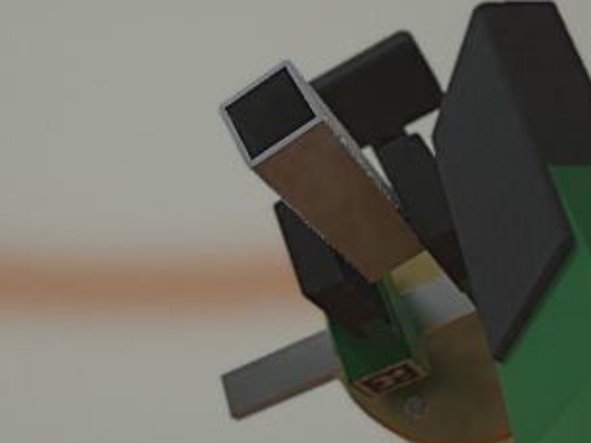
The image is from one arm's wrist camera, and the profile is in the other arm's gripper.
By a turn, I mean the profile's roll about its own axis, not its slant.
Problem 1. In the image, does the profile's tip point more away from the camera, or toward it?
toward
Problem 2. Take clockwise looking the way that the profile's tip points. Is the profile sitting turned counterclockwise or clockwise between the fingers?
clockwise
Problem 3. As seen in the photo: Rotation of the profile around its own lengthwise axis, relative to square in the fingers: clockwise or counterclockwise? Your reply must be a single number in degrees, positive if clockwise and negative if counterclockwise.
-8
